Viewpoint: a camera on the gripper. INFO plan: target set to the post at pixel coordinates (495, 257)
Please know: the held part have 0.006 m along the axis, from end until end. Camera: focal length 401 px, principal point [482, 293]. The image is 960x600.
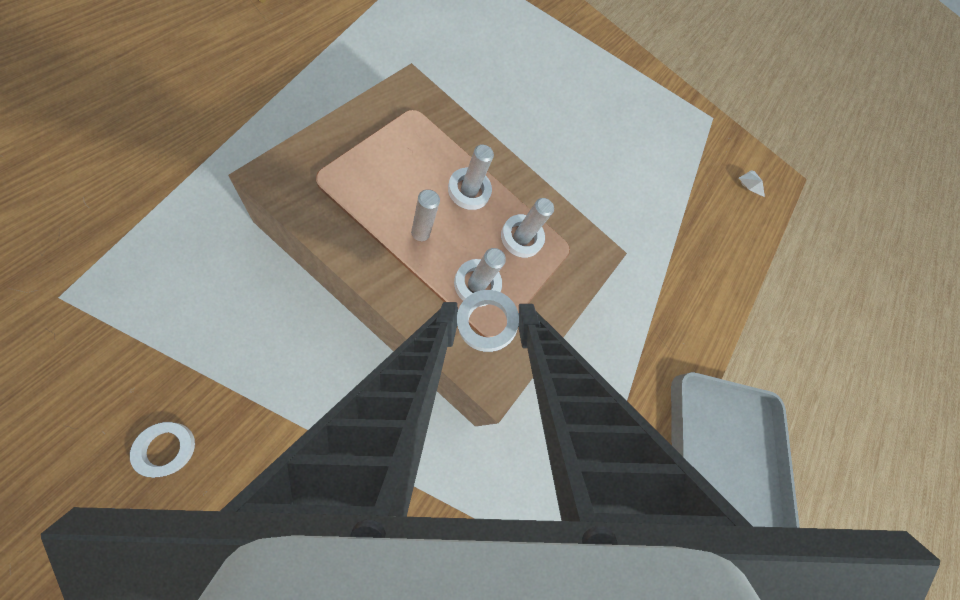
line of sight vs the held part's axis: 19°
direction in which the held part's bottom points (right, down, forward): [0.01, 0.39, 0.92]
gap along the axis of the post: 5.8 mm
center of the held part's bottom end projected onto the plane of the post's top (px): [484, 325]
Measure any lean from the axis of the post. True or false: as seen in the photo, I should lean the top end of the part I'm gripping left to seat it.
False
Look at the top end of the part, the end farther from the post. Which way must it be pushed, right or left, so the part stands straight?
Right
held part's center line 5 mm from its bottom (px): [487, 318]
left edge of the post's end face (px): [486, 256]
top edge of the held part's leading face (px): [487, 294]
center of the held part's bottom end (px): [487, 322]
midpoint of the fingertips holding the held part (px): [487, 314]
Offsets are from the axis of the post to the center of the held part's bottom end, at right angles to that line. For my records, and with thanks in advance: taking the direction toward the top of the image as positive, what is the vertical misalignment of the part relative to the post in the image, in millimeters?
-35.9 mm
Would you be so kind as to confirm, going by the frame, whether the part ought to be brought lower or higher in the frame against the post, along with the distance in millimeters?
Higher, 35.9 mm
